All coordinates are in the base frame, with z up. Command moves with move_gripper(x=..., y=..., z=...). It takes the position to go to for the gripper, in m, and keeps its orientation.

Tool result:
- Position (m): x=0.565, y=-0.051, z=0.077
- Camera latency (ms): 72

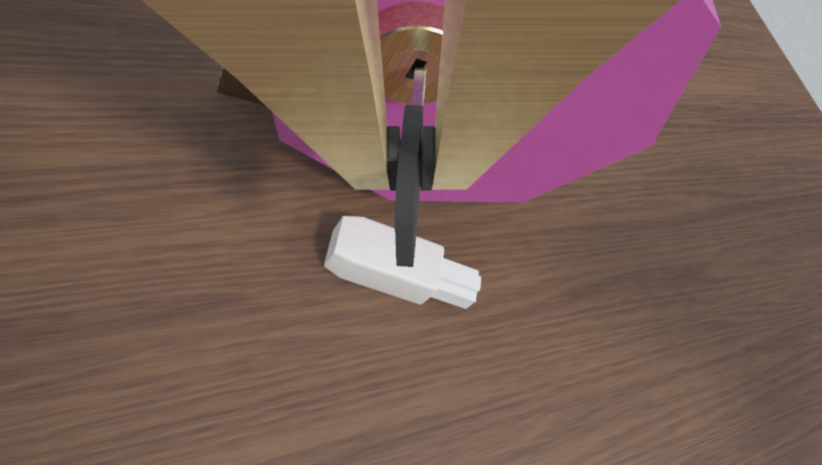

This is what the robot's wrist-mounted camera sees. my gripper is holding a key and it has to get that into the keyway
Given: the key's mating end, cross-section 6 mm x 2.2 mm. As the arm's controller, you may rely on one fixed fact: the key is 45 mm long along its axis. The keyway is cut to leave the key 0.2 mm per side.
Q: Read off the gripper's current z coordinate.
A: 0.077
